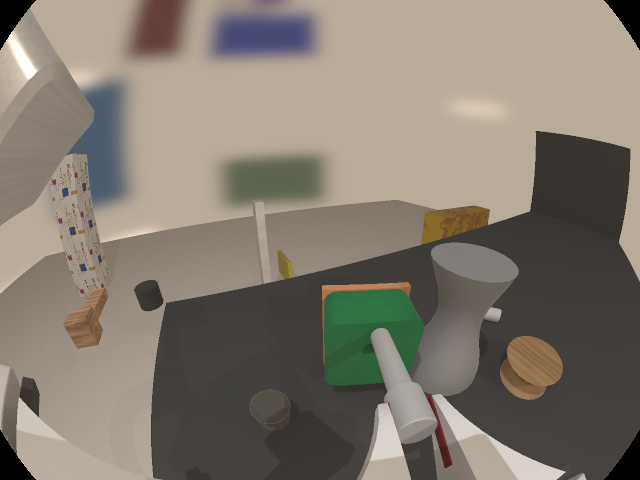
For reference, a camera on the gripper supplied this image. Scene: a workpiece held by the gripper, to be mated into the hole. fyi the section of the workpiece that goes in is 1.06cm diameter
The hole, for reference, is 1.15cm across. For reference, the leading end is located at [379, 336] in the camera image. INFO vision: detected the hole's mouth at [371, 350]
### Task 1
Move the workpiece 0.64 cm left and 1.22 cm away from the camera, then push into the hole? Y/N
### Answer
No. Tilt the workpiece's rear end 3 degrees left and 12 degrees away from the camera, pivoting on its leading end. Then make that move, and slide it straight in.

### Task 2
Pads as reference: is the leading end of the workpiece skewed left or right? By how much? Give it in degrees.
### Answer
right, 1 degree

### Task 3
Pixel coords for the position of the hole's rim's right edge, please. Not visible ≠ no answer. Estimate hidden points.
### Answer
[381, 347]

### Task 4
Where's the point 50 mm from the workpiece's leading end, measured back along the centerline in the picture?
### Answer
[405, 401]

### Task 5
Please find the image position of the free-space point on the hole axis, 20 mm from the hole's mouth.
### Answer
[377, 376]

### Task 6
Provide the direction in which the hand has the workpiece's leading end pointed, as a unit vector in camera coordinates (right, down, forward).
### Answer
[0.03, -0.13, 0.99]

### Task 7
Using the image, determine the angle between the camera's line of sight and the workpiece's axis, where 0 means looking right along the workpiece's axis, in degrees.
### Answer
34 degrees

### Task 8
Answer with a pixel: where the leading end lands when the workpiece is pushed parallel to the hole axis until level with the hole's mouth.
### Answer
[379, 333]

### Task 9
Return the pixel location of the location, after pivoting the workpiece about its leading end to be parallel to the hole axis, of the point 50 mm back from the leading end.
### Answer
[401, 415]
